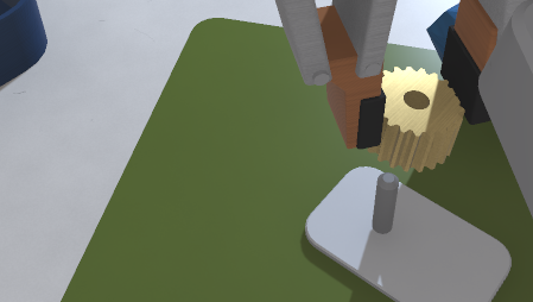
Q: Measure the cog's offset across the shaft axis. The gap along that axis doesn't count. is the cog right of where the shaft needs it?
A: yes

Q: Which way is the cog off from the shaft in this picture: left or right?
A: right

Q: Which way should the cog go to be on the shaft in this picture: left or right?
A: left

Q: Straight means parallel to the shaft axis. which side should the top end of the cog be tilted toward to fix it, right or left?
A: left

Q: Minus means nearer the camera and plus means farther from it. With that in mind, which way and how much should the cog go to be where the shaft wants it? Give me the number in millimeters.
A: -2 mm

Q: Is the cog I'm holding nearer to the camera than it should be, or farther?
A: It's farther than it should be.

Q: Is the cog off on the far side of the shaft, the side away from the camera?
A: Yes

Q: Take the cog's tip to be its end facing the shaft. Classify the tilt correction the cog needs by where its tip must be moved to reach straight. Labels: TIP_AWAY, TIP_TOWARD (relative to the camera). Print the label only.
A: TIP_AWAY
